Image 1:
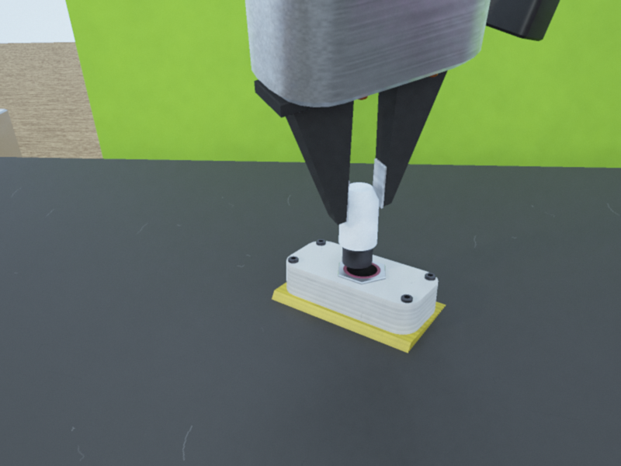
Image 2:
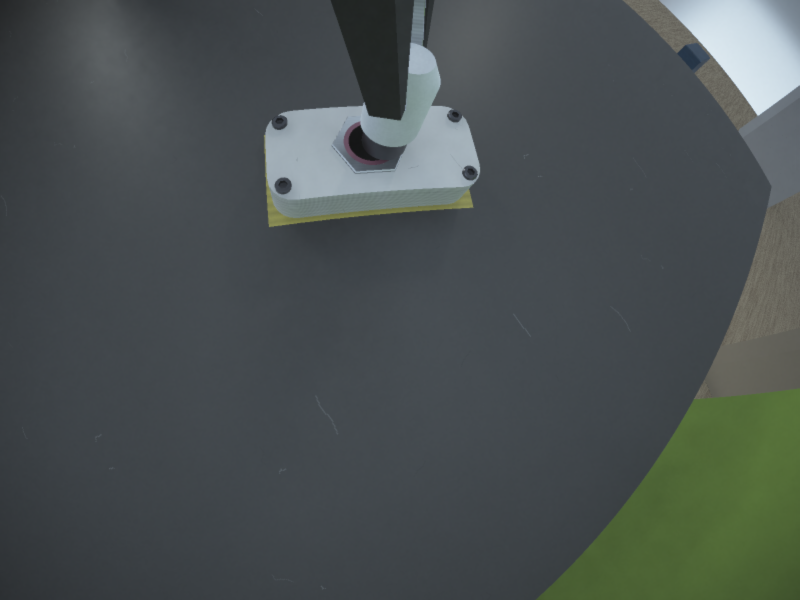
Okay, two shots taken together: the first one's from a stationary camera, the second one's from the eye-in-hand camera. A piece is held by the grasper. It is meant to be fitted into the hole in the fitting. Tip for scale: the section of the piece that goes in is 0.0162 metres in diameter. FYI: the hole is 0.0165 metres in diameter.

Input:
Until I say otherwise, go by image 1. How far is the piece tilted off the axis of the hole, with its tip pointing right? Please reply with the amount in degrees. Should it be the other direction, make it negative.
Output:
0.7

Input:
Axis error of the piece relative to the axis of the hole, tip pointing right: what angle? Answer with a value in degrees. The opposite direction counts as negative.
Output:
0.7

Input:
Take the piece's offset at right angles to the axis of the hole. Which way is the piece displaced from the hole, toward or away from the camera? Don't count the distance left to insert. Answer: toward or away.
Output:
away

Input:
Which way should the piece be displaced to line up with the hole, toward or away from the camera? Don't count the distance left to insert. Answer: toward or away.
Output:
toward

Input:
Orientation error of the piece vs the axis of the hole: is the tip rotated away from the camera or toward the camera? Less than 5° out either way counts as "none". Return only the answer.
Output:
none
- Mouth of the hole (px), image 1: [361, 269]
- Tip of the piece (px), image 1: [357, 265]
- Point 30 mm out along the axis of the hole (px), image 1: [364, 217]
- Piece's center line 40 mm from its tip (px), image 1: [359, 196]
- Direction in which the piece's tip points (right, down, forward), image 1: [0.01, 0.90, 0.44]
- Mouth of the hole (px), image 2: [370, 141]
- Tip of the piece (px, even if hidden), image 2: [382, 145]
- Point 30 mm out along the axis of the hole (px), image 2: [386, 90]
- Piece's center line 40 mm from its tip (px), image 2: [408, 69]
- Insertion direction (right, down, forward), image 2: [-0.22, 0.14, 0.97]
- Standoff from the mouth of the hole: 0 mm
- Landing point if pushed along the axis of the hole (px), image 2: [382, 145]
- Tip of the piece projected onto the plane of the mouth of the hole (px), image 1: [357, 265]
